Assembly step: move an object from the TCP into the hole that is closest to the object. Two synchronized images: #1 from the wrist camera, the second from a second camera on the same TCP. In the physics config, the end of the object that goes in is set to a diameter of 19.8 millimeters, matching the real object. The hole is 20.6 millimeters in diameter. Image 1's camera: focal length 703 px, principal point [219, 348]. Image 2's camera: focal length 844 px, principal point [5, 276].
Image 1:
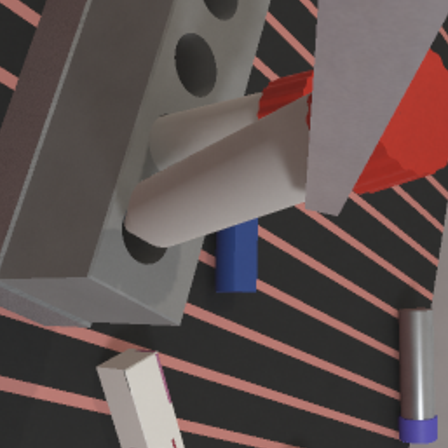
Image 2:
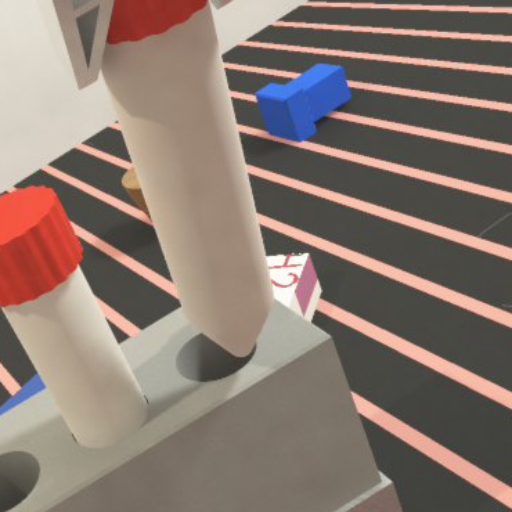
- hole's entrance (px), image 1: [146, 232]
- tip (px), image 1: [131, 224]
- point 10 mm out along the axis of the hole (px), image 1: [168, 230]
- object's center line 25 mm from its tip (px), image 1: [173, 206]
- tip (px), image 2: [241, 348]
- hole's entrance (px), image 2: [215, 353]
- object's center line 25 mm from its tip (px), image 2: [221, 278]
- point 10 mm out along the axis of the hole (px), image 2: [202, 322]
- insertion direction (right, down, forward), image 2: [0.43, 0.79, 0.44]
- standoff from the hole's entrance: 0.6 cm
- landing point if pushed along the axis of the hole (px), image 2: [248, 366]
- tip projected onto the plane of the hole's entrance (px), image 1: [119, 225]

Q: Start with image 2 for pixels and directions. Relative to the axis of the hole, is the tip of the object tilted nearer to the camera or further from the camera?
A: further

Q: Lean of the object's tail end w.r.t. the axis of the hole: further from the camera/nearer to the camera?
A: nearer

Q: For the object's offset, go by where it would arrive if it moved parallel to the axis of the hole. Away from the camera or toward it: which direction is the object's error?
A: Toward the camera.

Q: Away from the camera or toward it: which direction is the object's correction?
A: Away from the camera.

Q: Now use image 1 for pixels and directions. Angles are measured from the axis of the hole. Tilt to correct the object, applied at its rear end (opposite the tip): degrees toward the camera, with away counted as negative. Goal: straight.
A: -13°

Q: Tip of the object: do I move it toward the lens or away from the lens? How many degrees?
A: Toward the lens, 13°
